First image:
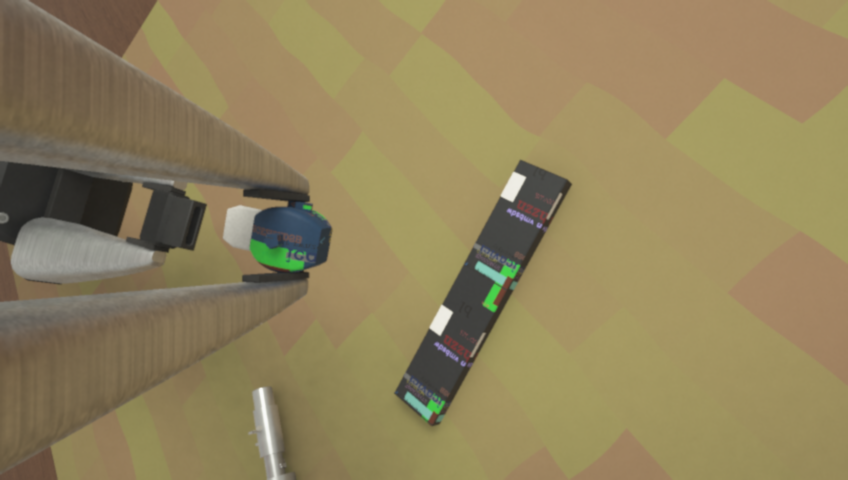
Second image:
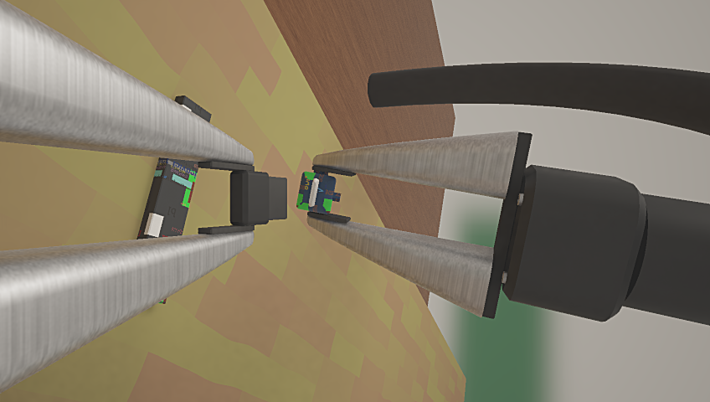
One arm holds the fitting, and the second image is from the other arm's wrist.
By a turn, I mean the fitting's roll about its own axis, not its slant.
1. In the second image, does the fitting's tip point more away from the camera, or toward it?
Toward

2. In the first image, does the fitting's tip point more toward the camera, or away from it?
Away

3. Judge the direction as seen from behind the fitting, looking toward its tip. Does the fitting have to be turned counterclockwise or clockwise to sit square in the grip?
Clockwise
